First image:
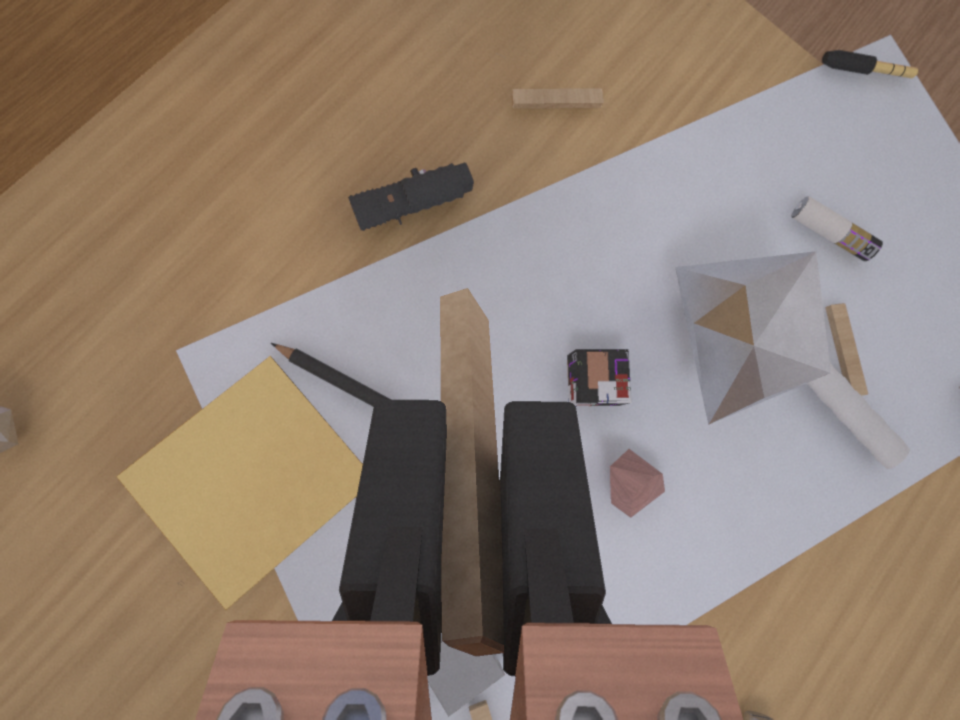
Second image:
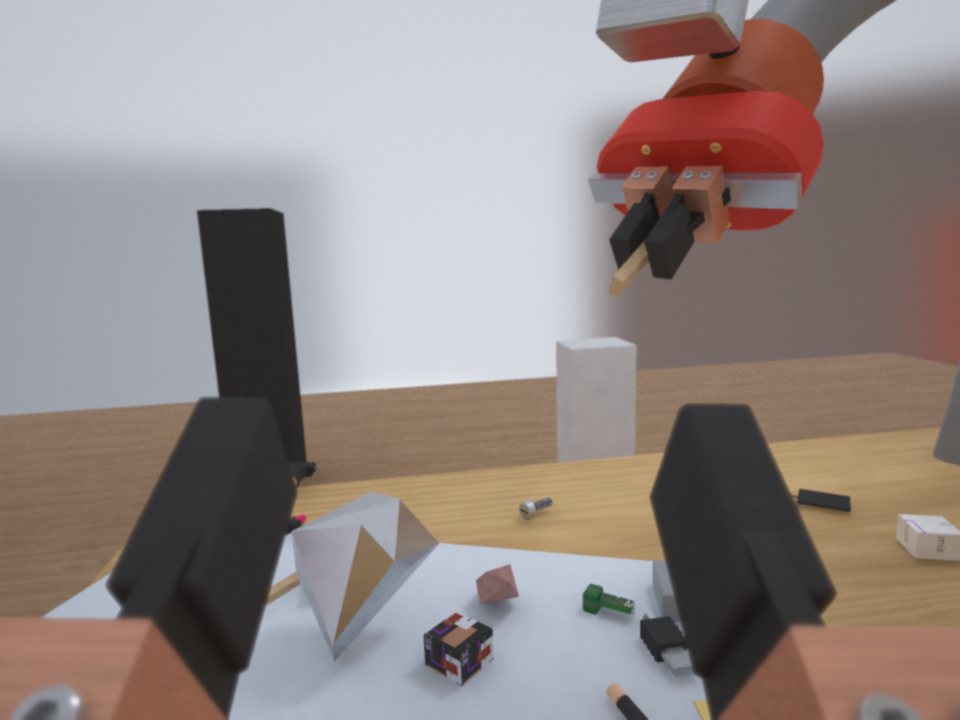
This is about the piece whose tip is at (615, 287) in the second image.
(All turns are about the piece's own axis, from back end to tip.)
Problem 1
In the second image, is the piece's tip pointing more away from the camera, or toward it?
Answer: toward
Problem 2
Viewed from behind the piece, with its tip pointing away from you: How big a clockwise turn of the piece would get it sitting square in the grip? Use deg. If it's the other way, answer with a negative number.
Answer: 23
